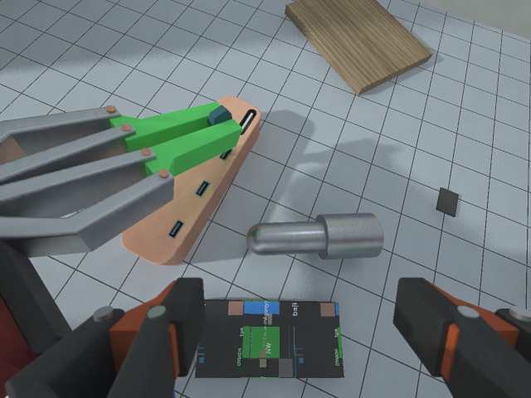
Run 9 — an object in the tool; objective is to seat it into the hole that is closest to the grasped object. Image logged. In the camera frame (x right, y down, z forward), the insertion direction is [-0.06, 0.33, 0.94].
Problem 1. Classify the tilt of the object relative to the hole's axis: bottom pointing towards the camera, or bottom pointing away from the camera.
away
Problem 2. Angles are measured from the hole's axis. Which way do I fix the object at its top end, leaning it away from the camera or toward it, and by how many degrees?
Away from the camera, 2°
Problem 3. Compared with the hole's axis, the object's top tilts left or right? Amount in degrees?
left, 1°
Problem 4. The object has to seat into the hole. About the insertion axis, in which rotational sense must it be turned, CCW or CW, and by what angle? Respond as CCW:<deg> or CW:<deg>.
CCW:22
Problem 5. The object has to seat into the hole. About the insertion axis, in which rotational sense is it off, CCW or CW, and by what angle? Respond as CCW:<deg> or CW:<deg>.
CW:22
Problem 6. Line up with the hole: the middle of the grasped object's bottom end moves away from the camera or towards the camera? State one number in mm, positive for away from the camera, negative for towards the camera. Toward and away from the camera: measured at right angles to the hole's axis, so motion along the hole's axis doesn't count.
-2
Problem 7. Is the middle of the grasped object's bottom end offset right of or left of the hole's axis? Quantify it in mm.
right, 1 mm
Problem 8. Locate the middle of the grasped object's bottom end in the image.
[226, 149]
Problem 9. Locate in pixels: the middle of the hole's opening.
[225, 153]
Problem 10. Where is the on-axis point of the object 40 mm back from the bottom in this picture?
[219, 118]
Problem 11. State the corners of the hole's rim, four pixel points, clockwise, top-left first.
[226, 146], [231, 148], [224, 160], [219, 157]
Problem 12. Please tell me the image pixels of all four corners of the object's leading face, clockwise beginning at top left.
[219, 151], [230, 143], [234, 146], [222, 155]
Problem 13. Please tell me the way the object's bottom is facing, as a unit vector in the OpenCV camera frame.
[-0.05, 0.30, 0.95]
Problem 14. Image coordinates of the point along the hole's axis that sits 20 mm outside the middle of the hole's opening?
[223, 139]
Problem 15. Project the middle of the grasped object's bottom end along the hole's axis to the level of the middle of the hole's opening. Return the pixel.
[227, 151]
